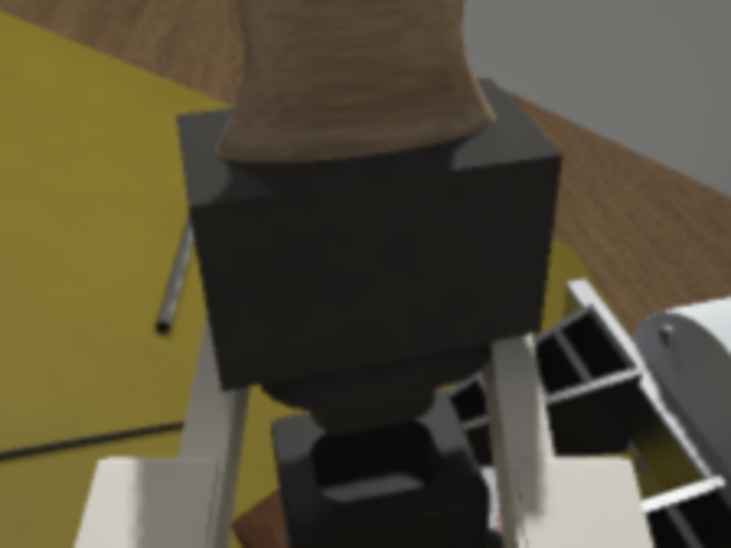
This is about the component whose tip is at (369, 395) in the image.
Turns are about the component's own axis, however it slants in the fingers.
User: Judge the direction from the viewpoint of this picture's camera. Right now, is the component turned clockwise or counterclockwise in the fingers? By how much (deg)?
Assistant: Counterclockwise, 13.8°
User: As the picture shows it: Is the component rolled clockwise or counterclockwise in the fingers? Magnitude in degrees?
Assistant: Counterclockwise, 13.8°
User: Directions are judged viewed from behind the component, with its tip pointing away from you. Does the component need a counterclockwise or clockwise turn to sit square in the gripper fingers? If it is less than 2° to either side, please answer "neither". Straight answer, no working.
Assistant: Clockwise
